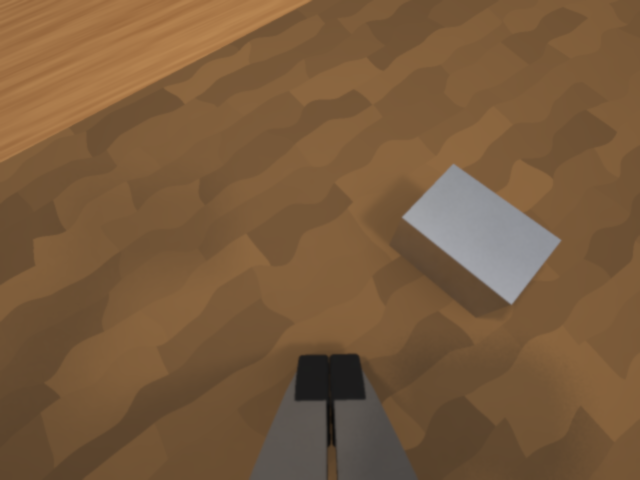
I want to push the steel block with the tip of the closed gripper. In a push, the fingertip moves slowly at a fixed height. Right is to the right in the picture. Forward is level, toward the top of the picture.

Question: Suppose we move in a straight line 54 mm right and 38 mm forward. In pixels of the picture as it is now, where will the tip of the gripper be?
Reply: (486, 252)

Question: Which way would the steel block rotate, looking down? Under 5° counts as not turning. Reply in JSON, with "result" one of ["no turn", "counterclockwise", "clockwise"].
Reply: {"result": "counterclockwise"}
